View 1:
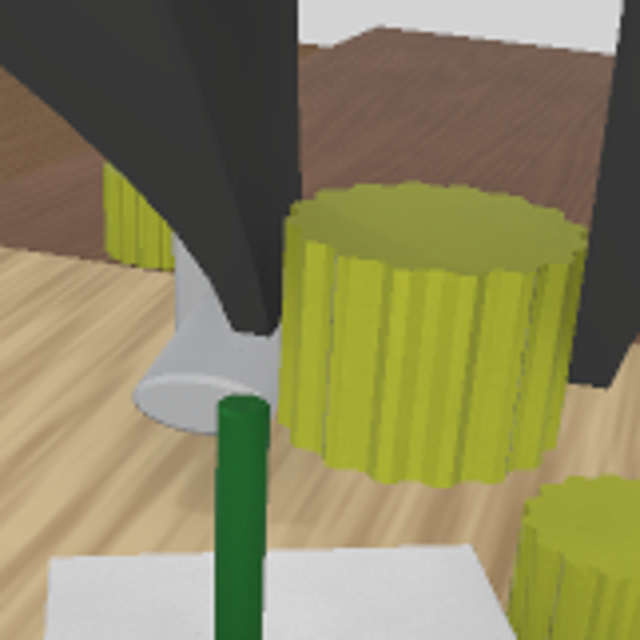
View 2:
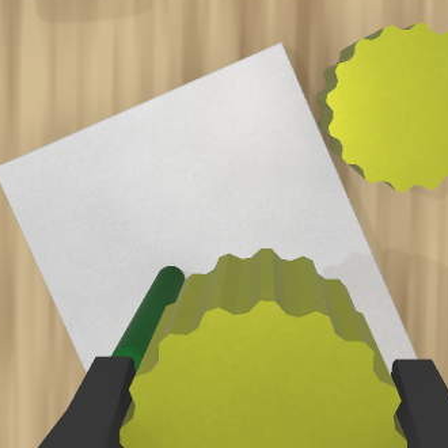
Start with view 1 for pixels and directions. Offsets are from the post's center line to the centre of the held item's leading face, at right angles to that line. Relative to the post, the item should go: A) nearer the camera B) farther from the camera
B
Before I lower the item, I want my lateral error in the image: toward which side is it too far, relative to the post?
The right.
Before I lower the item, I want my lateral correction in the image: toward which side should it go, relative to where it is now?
The left.
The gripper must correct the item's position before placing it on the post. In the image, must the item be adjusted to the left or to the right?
To the left
